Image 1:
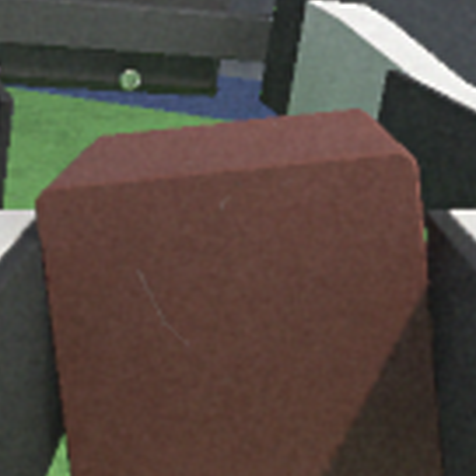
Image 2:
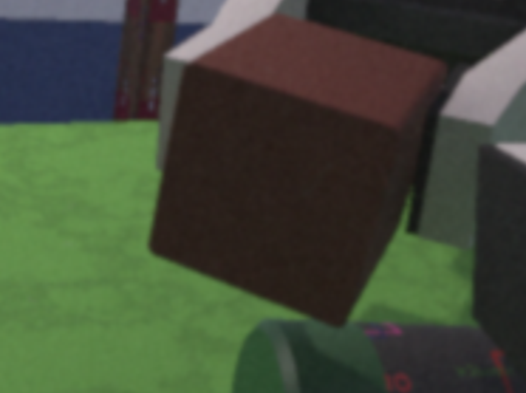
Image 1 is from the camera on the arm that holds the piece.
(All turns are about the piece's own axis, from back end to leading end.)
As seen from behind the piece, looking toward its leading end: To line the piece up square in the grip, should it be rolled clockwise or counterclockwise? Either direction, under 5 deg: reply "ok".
clockwise
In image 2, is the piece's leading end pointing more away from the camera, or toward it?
toward
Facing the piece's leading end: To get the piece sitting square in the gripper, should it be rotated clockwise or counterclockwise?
counterclockwise
